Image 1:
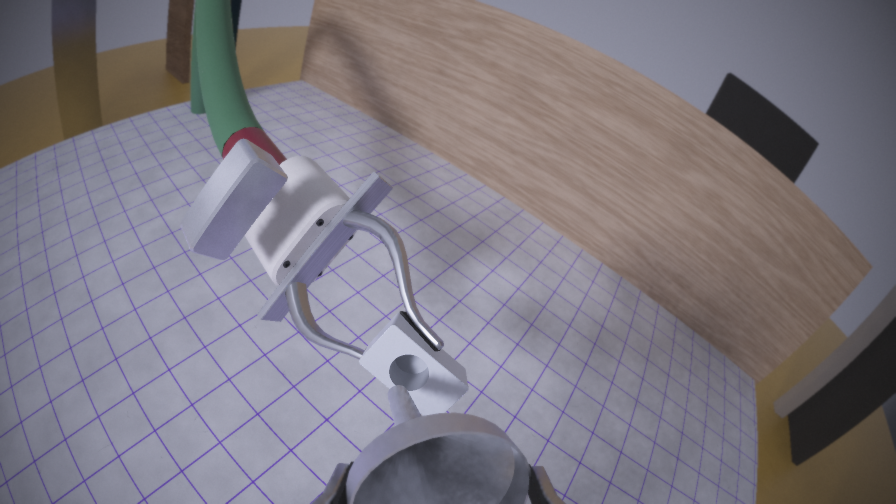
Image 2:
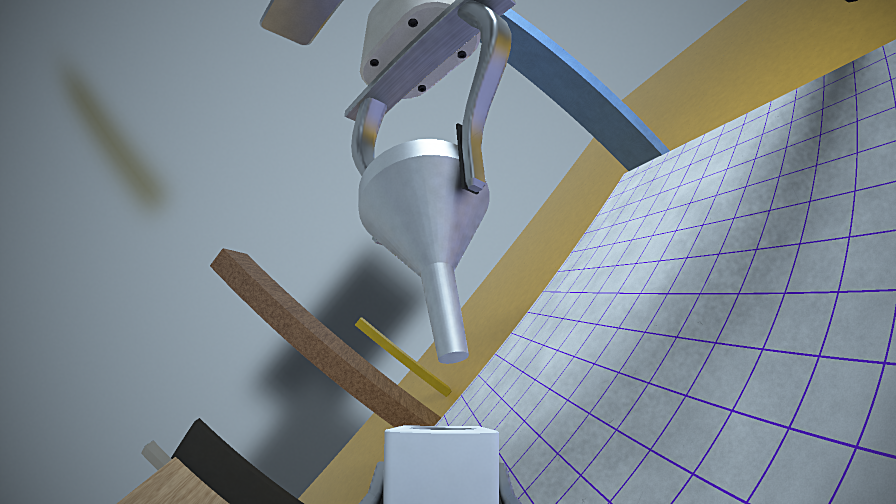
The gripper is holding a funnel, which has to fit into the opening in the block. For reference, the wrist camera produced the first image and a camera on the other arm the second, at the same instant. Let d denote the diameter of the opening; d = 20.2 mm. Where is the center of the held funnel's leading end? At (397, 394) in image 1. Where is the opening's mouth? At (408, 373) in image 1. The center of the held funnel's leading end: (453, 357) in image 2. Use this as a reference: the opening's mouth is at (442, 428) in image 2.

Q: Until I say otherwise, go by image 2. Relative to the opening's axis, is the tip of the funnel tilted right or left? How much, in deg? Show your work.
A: Tip at (453, 357)
50 mm back along its center line: (430, 234)
If it were straight, that would be at (453, 215)
The difference has a component of 24.1 px left
At about 2.73 px/mm, that's 24.1 / 2.73 = 8.8 mm
Its rear end leans asin(8.8 / 50) = 10° that way, so its tip points right
Answer: 10 degrees right
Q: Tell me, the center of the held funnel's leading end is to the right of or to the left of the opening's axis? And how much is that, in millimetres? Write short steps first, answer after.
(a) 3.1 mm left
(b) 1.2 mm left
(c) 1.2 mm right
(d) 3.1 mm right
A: Tip at (453, 357), opening at (442, 428)
Gap along the axis ≈ 21.9 mm
Pushed straight in, it lands at (453, 428)
Its miss has a component of 10.6 px right
Scale that way ≈ 3.37 px/mm
Offset = 10.6 / 3.37 = 3.1 mm
Answer: d
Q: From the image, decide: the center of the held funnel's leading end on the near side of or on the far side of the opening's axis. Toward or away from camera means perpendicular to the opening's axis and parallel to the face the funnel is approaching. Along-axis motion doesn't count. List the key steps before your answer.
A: Image 2: tip at (453, 357), opening at (442, 428)
Image 1: tip at (397, 394), opening at (408, 373)
Let g be the gap along the axis, d the offset away from image 2's camera, and s the offset to the right in image 2
s ≈ 3.2 mm
In image 2 it looks 21.8 mm out along the axis: 1.0 g + 0.04 d = 21.8
In image 1 it looks -2.7 mm across the axis (right is positive): 0.86 d - 0.5 s = -2.7
Solving: g = 21.9 mm, d = -1.3 mm
Answer: Near side
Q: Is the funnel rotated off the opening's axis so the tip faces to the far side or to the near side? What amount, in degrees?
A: 13 degrees to the near side
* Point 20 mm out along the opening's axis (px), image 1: (405, 390)
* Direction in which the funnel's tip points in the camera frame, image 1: [-0.29, -0.11, 0.95]
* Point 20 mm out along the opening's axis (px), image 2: (443, 364)
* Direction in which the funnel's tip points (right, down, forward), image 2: [0.17, 0.79, -0.59]
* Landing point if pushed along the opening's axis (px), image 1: (402, 375)
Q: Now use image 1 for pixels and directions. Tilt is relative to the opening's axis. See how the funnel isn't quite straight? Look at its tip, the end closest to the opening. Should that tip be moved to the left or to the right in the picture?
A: Right
